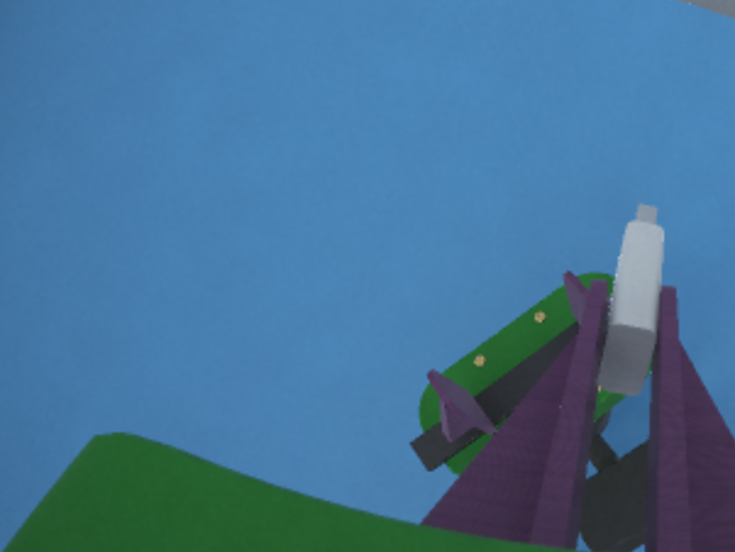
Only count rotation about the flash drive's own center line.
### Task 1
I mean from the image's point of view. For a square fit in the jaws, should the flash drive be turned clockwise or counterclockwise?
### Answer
counterclockwise
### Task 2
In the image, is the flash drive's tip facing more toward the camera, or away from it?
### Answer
away
